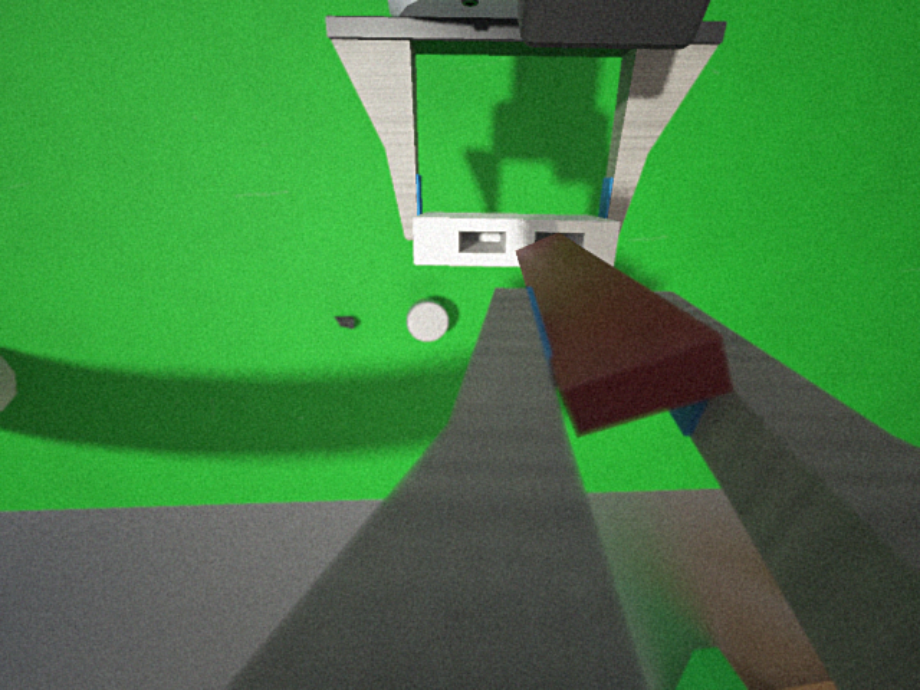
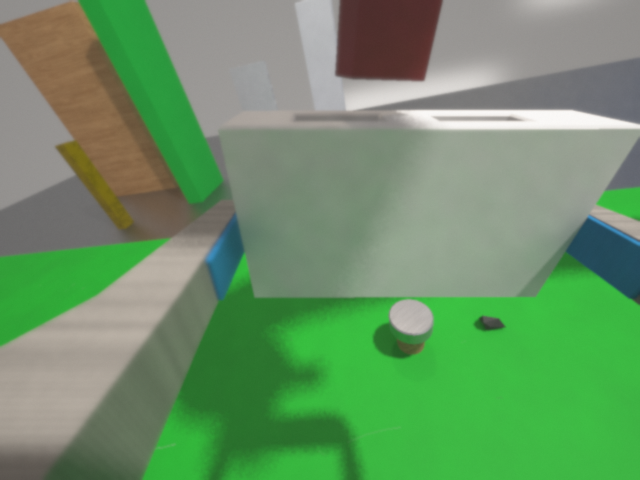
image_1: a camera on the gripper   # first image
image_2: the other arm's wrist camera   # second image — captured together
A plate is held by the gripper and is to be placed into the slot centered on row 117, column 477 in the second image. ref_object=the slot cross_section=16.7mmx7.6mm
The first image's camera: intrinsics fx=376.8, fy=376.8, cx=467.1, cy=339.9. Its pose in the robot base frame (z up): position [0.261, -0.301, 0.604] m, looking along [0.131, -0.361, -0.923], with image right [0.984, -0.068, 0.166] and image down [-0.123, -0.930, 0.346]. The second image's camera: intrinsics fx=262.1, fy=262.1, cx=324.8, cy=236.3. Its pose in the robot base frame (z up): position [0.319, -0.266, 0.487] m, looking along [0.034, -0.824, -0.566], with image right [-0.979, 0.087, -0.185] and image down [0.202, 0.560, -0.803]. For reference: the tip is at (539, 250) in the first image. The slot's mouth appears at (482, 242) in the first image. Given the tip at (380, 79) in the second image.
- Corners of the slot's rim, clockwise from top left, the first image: (458, 230), (507, 231), (505, 254), (458, 253)
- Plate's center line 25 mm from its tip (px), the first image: (549, 263)
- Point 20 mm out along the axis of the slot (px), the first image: (483, 250)
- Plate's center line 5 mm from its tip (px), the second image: (385, 44)
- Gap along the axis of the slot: 6 mm
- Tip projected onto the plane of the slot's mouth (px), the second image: (376, 115)
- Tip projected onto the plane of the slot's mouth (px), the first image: (536, 247)

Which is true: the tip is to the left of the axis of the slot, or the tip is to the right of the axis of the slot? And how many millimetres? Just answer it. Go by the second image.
18 mm left

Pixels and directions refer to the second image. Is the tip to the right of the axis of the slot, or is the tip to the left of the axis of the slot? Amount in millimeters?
18 mm left

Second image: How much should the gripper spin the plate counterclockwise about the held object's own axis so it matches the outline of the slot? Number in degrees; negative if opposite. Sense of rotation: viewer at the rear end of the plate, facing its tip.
-24

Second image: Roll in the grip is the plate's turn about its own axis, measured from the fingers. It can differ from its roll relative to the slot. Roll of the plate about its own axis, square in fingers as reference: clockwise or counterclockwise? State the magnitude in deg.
24 deg counterclockwise

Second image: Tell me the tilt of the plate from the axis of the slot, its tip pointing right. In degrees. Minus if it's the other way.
-3

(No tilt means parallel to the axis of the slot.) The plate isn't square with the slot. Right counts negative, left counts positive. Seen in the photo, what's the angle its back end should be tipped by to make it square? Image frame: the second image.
3°

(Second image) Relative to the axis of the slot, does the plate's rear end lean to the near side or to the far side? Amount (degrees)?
1 deg to the far side

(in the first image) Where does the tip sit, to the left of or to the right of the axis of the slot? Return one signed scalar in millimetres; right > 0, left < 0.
19

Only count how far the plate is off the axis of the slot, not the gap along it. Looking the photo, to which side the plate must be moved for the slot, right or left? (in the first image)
Left
